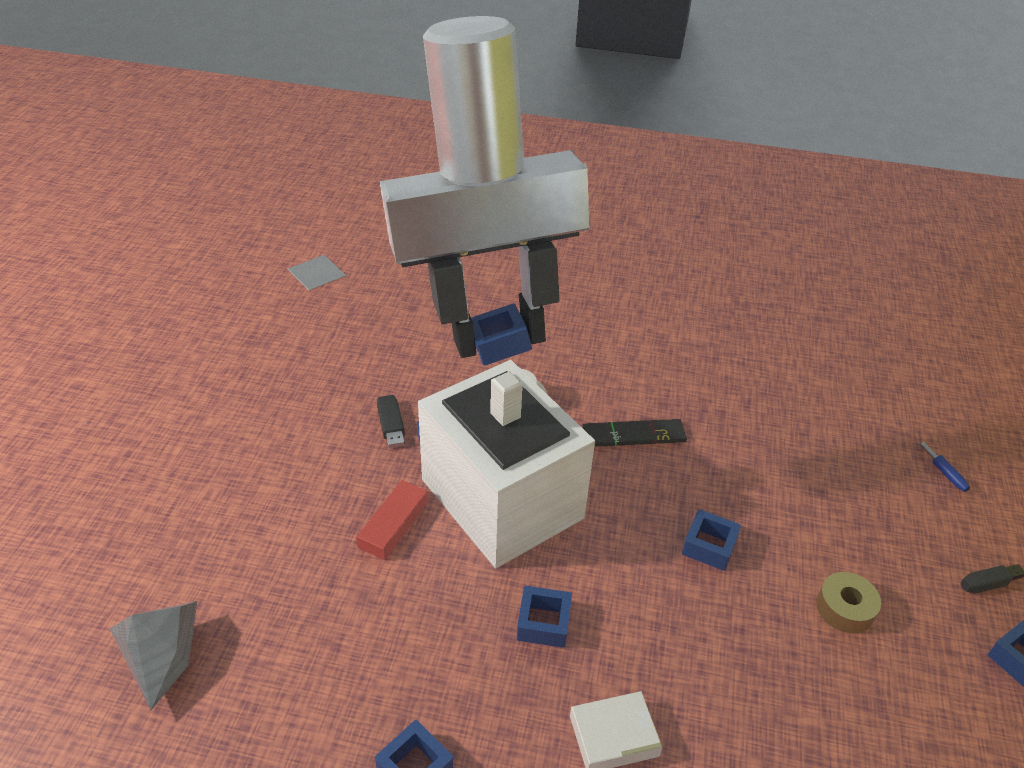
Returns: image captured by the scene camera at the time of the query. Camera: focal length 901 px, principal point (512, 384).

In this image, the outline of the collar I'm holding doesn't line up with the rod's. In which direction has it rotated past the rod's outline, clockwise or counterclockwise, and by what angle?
Clockwise, 21°.

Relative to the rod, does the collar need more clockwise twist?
No.

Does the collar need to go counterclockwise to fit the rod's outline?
Yes

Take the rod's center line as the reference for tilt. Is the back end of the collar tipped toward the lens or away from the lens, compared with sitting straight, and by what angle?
Away from the lens, 5°

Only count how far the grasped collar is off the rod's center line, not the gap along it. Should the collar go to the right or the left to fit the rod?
It should go to the right.

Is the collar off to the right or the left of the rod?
It's off to the left.

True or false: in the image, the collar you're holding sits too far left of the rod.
True

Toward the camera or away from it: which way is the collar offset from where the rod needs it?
Toward

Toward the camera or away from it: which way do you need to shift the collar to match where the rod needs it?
Away

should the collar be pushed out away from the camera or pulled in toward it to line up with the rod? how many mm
pushed out away from the camera, 2.7 mm

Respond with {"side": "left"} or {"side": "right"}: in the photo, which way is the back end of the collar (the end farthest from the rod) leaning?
{"side": "left"}
